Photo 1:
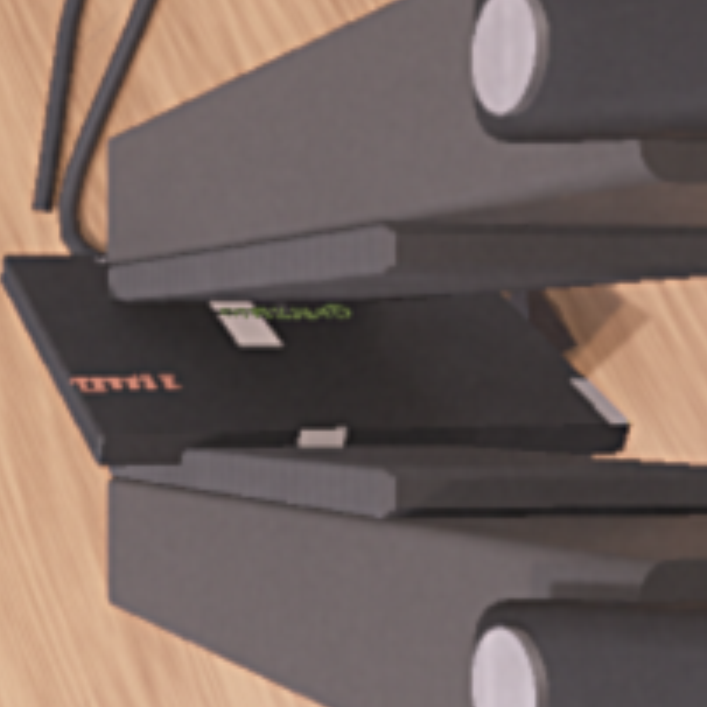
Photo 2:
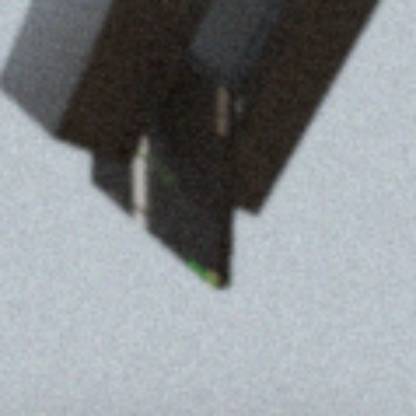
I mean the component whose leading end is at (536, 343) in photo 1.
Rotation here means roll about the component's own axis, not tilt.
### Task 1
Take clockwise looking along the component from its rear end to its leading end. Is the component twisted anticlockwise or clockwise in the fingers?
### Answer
clockwise

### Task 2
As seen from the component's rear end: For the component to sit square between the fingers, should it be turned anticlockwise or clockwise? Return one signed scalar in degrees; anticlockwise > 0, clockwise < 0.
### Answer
28.2
